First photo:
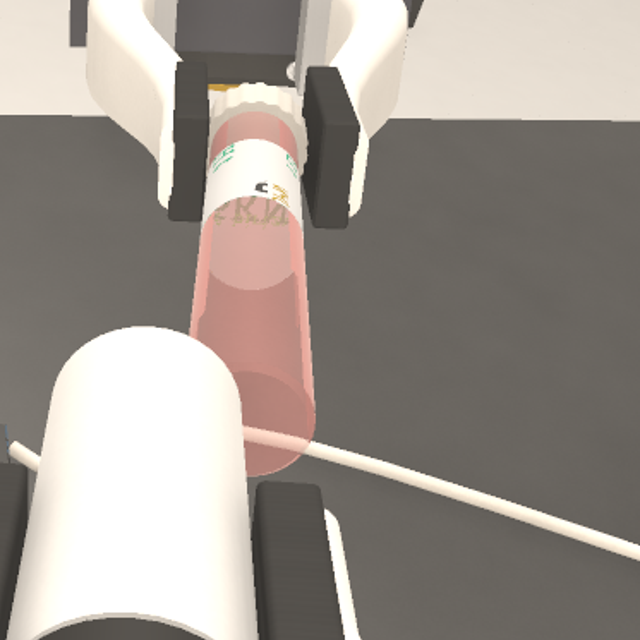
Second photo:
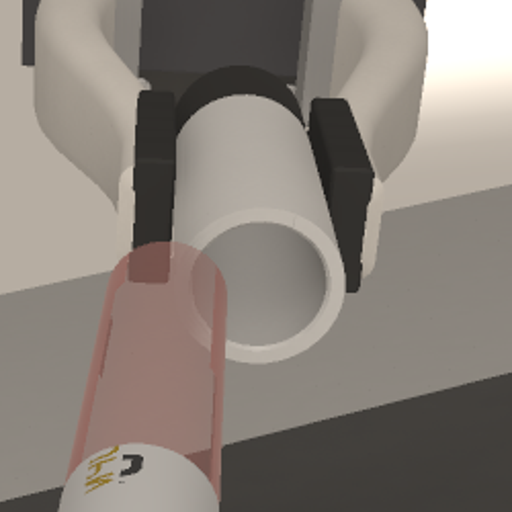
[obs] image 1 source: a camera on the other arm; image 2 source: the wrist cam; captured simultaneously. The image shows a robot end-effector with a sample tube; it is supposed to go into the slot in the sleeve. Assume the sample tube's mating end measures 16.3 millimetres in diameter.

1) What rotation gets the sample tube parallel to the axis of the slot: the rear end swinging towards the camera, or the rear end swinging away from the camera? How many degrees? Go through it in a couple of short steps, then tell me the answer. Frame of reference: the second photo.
Tip at (166, 294)
50 mm back along its center line: (142, 486)
If it were straight, that would be at (168, 487)
The difference has a component of 3.0 px towards the camera
At about 8.07 px/mm, that's 3.0 / 8.07 = 0.4 mm
Its rear end leans asin(0.4 / 50) = 0° that way
So: 0 deg
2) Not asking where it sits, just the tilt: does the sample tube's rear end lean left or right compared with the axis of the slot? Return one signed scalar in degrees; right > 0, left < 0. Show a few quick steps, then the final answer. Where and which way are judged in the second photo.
Tip at (166, 294)
50 mm back along its center line: (142, 486)
If it were straight, that would be at (168, 487)
The difference has a component of 25.5 px left
At about 9.44 px/mm, that's 25.5 / 9.44 = 2.7 mm
Its rear end leans asin(2.7 / 50) = 3° that way, so its tip points right
So: -3
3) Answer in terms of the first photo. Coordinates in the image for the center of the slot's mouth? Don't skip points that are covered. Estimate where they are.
(145, 410)
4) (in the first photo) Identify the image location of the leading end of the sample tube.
(247, 424)
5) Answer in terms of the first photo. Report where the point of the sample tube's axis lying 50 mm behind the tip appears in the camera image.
(251, 257)
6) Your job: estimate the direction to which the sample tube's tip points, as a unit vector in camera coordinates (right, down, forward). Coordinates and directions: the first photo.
[-0.16, 0.44, -0.88]
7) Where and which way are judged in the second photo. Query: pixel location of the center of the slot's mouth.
(259, 287)
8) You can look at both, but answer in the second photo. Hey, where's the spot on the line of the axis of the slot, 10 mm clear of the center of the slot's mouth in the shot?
(263, 319)
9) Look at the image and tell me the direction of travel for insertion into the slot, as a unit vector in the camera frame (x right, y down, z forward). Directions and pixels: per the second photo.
[0.07, -0.46, 0.88]
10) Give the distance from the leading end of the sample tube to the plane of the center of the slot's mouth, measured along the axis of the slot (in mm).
0.6 mm
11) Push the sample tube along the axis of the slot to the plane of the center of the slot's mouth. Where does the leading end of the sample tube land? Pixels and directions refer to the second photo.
(166, 292)
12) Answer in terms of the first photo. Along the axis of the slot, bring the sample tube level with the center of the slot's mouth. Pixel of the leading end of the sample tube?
(247, 426)
